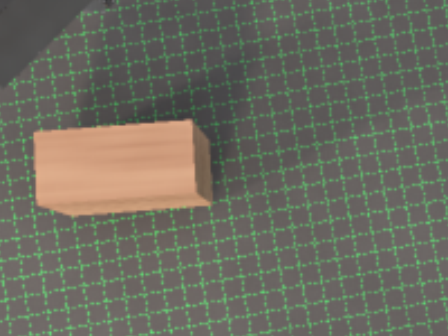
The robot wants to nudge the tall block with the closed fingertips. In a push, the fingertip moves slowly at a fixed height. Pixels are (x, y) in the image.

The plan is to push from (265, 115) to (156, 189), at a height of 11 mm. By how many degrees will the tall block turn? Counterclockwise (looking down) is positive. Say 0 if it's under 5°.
-12
